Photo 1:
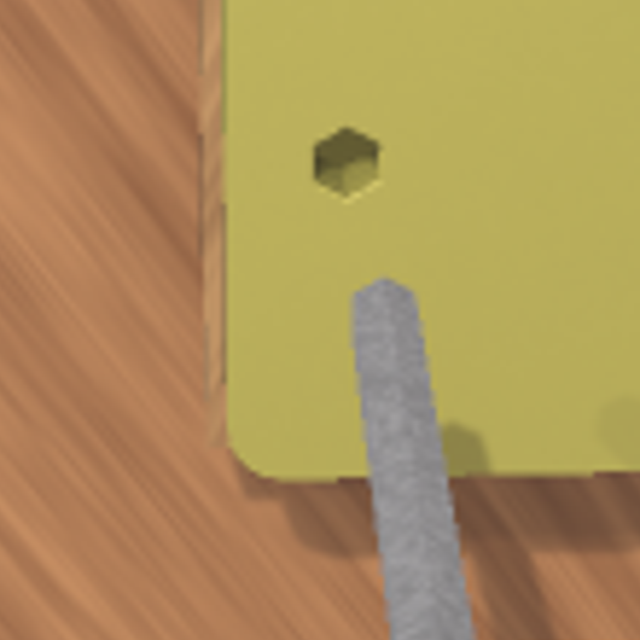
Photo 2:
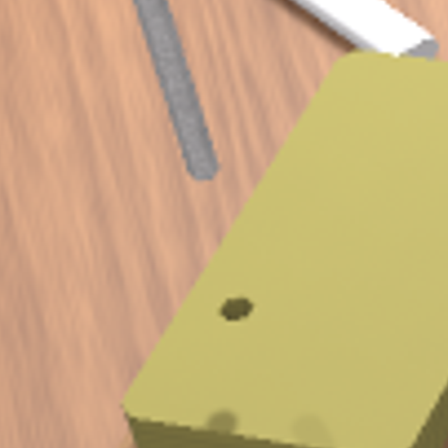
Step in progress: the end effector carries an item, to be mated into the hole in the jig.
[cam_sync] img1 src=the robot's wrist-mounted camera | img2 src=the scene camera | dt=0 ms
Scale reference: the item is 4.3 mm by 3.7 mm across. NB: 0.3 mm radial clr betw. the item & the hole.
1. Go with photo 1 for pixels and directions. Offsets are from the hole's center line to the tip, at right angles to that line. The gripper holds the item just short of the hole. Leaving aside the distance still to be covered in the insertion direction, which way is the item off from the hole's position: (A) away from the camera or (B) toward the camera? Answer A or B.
B
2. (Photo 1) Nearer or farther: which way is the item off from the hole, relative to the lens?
Nearer
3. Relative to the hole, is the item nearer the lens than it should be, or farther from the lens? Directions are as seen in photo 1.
Nearer
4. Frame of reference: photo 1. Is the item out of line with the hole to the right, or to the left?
right
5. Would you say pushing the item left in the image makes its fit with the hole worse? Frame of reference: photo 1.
No
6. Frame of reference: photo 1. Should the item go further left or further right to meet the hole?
left
